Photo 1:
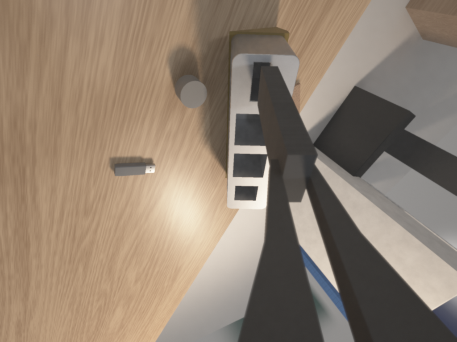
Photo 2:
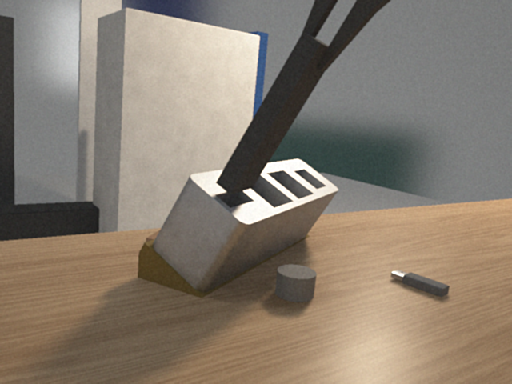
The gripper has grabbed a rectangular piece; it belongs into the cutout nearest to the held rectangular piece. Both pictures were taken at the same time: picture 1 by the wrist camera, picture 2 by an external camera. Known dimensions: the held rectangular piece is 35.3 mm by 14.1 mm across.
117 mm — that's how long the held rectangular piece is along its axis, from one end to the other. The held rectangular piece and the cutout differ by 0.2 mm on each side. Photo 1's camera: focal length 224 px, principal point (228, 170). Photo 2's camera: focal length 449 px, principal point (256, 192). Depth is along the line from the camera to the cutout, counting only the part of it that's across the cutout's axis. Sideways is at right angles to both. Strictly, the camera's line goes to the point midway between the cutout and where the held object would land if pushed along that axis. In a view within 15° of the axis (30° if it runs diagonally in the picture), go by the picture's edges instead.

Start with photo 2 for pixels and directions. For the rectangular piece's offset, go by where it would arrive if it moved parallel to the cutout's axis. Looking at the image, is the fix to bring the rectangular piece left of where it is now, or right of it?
The fix is to bring it right.

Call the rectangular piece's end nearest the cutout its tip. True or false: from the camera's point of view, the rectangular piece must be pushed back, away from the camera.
False
